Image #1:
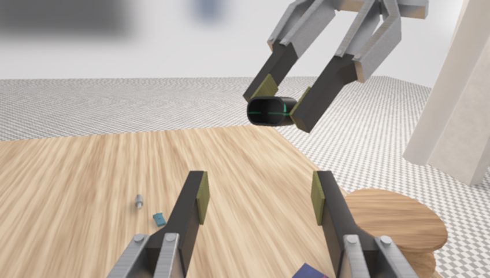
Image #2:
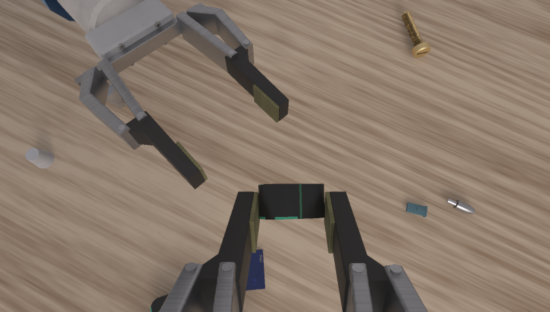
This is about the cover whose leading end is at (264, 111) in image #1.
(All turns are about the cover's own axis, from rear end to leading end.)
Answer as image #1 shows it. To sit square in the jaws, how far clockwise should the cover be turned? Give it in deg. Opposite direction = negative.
+17

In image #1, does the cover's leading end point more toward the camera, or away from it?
toward
